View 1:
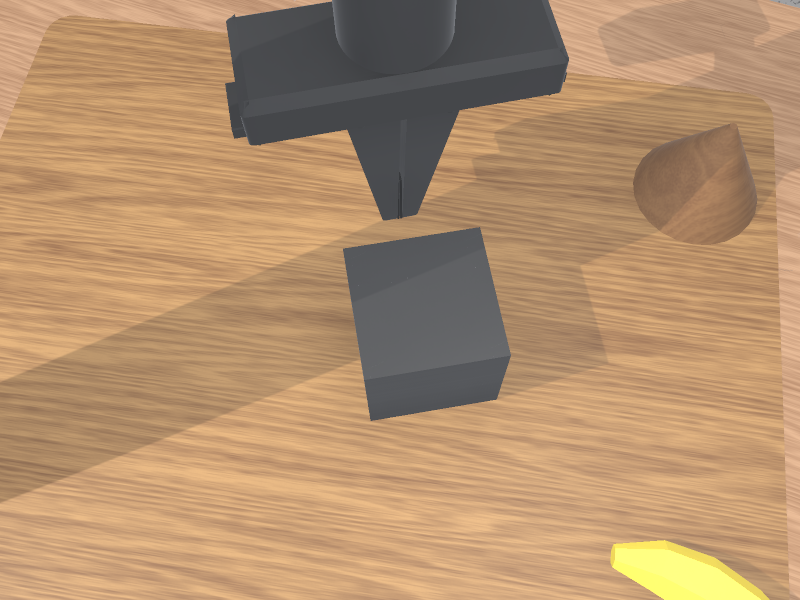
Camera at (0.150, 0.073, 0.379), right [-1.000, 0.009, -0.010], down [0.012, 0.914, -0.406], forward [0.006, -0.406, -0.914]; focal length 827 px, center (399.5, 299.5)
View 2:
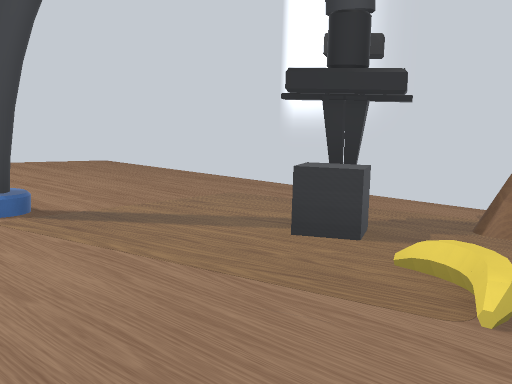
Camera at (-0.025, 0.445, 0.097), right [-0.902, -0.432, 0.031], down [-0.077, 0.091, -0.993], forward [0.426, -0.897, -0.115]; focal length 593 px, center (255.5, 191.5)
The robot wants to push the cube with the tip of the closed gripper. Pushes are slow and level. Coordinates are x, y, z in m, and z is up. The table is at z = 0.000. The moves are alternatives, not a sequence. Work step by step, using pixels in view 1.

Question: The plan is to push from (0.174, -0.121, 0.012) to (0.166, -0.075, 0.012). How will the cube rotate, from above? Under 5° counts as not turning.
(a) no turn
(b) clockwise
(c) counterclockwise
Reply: Center of mass: (423, 327)
Path: (355, 245) to (370, 330)
Looking along the push, its line passes 0.024 m right of the center of mass.
Pushing on the right turns it counterclockwise.
Answer: c

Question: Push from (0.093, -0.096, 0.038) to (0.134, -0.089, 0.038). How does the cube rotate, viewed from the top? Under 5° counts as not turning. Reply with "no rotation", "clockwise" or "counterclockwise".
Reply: Center of mass: (423, 327)
Path: (528, 263) to (439, 278)
Looking along the push, its line passes 0.020 m right of the center of mass.
Pushing on the right turns it counterclockwise.
Answer: counterclockwise

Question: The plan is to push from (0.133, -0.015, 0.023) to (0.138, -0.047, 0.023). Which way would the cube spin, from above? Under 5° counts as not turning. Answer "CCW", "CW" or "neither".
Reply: Center of mass: (423, 327)
Path: (445, 447) to (431, 377)
The line of the push goes through the center of mass.
That leaves almost no lever to turn it.
Answer: neither

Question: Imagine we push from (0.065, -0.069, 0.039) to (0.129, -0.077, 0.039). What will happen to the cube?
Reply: Center of mass: (423, 327)
Path: (596, 318) to (451, 302)
Looking along the push, its line passes 0.010 m right of the center of mass.
Pushing on the right turns it counterclockwise.
Answer: It slides, and turns counterclockwise by about 5° (seen from above).

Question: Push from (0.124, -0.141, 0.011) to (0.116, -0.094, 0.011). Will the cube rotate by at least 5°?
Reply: Center of mass: (423, 327)
Path: (454, 209) to (473, 293)
Looking along the push, its line passes 0.029 m left of the center of mass.
Pushing on the left turns it clockwise.
Answer: Yes

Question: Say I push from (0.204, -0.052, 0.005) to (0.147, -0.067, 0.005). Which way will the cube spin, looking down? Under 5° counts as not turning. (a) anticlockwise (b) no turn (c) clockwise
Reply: Center of mass: (423, 327)
Path: (292, 381) to (410, 350)
The line of the push goes through the center of mass.
That leaves almost no lever to turn it.
Answer: b

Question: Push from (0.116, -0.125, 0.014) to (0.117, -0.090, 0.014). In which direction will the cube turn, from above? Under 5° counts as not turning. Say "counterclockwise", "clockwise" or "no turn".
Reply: Center of mass: (423, 327)
Path: (470, 234) to (472, 297)
Looking along the push, its line passes 0.024 m left of the center of mass.
Pushing on the left turns it clockwise.
Answer: clockwise
